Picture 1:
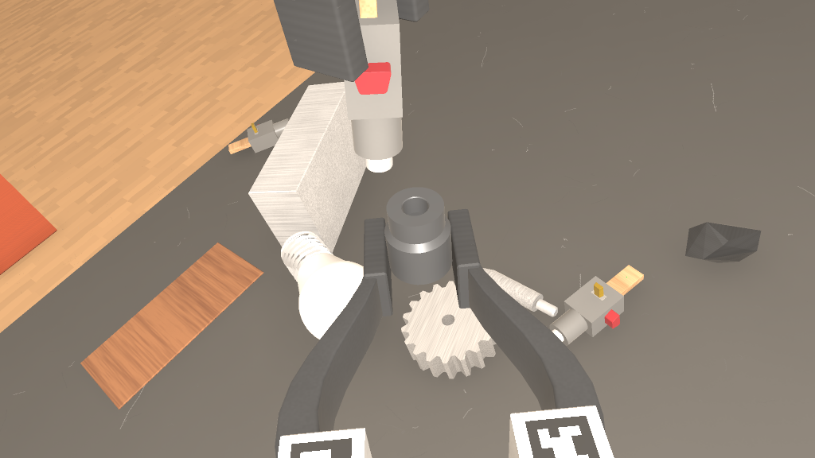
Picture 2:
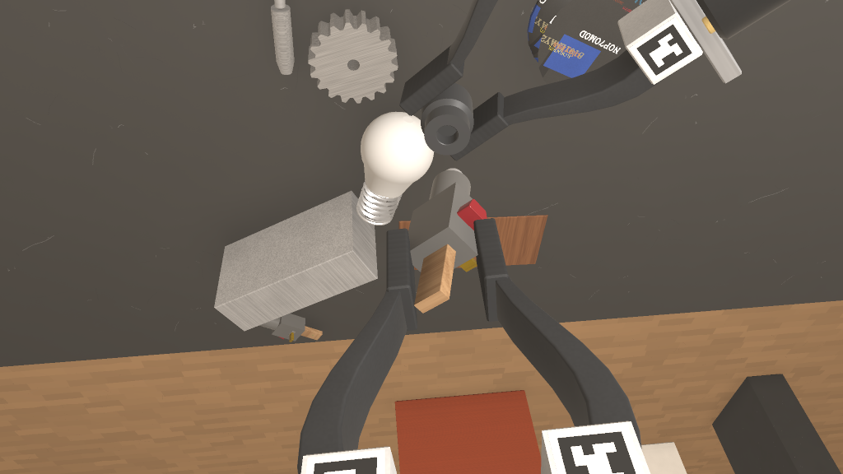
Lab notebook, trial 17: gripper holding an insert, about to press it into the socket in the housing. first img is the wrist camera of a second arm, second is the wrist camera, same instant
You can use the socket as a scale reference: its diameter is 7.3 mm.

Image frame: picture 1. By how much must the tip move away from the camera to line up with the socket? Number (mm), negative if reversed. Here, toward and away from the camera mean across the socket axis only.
-4.8
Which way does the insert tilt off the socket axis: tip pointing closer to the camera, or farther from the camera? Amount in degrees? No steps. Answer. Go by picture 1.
4.8° closer
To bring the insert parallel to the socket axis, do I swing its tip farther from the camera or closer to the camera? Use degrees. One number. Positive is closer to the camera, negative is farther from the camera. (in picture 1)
-4.8
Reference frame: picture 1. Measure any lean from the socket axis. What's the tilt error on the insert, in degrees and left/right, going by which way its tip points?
3.7° left
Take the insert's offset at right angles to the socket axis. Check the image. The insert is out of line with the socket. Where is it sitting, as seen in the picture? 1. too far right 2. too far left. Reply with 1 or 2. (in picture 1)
2
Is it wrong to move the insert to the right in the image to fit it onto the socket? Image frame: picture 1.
No
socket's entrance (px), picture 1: (415, 206)
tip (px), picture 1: (379, 165)
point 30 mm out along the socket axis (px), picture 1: (405, 112)
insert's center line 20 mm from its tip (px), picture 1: (374, 95)
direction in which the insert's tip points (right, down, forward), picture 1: [0.03, 0.77, 0.64]
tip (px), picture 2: (453, 176)
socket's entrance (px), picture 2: (447, 135)
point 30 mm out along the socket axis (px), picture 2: (447, 184)
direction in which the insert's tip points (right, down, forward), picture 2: [0.14, -0.63, 0.76]
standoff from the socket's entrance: 11.6 mm
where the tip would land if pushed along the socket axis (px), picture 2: (453, 158)
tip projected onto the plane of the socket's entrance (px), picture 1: (384, 198)
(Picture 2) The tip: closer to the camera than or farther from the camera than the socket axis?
farther
